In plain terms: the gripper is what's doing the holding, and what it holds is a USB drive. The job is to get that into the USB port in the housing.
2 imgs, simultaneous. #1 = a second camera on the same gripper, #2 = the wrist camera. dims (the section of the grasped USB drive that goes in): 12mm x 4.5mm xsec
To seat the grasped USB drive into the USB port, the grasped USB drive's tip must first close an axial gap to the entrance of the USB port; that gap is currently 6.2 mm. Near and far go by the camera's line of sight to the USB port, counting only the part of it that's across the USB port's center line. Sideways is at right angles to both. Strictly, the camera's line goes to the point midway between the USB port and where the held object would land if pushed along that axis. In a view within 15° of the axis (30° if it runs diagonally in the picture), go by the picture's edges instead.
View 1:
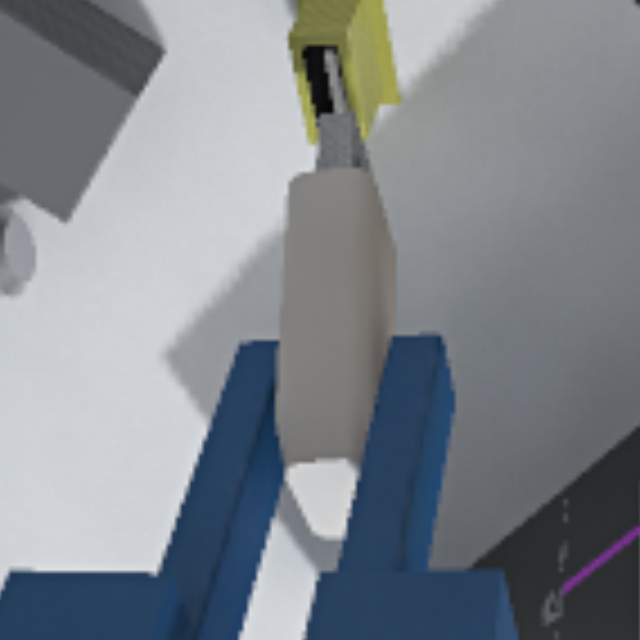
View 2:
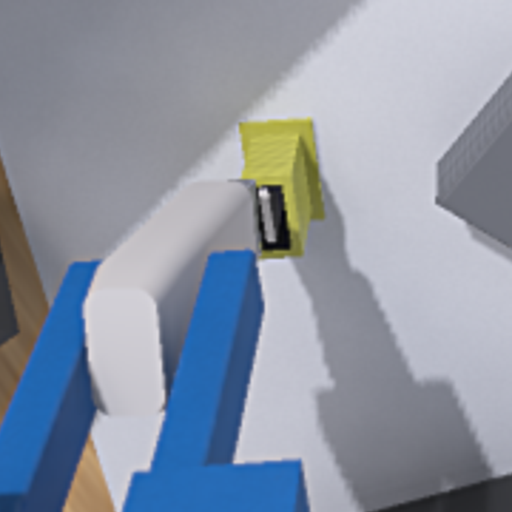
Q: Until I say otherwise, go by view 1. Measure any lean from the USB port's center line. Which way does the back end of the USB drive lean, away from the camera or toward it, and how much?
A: Away from the camera, 13 degrees.
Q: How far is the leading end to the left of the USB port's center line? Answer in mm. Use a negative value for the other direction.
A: -4.7
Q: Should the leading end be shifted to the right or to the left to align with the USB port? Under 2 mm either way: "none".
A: left
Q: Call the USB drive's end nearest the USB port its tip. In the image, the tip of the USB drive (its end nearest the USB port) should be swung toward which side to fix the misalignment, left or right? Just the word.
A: right
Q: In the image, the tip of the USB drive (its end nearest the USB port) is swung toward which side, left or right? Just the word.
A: left
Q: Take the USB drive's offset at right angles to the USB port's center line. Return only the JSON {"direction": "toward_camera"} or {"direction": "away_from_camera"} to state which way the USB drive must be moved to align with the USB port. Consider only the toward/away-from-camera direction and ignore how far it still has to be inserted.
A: {"direction": "toward_camera"}
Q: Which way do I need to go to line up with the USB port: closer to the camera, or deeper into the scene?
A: Closer to the camera.
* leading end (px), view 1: [346, 145]
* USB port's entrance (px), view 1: [327, 89]
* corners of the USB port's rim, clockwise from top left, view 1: [300, 46], [337, 44], [353, 131], [318, 133]
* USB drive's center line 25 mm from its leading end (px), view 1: [341, 307]
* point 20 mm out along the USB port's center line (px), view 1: [295, 173]
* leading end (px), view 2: [244, 217]
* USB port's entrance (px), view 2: [272, 218]
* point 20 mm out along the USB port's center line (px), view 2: [254, 298]
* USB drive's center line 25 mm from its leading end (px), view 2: [192, 275]
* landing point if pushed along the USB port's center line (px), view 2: [249, 194]
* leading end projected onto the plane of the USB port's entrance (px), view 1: [355, 120]
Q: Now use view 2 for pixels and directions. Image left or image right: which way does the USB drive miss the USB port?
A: Image left
